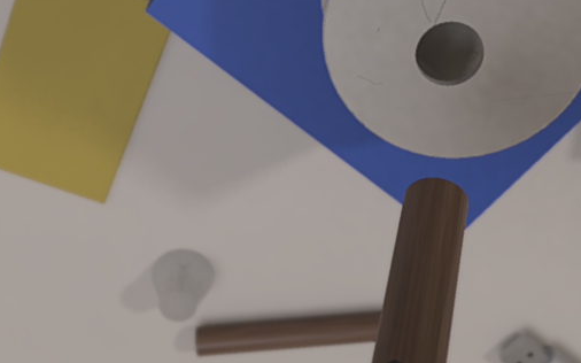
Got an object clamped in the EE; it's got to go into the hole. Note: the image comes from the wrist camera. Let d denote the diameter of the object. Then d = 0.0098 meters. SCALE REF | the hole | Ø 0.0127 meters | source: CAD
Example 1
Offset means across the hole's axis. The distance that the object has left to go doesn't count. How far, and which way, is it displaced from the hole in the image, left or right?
9 mm left

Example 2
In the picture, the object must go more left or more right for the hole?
More right

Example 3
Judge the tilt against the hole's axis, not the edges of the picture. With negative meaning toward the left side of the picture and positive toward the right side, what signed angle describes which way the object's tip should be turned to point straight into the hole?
-16.6°

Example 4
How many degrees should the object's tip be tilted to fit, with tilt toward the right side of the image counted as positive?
-16.6°

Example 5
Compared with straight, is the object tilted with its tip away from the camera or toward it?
It's tilted with its tip toward the camera.

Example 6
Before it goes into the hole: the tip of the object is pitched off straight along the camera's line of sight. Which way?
Toward the lens

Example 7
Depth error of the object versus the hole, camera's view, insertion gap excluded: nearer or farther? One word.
farther

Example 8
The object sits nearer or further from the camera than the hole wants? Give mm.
Further, 6 mm.
